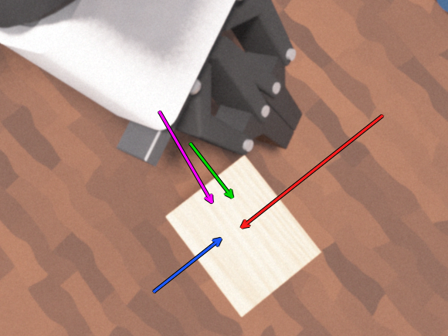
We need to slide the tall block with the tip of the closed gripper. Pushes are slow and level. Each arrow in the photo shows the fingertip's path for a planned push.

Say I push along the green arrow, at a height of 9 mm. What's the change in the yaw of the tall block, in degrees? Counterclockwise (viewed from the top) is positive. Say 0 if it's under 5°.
-22
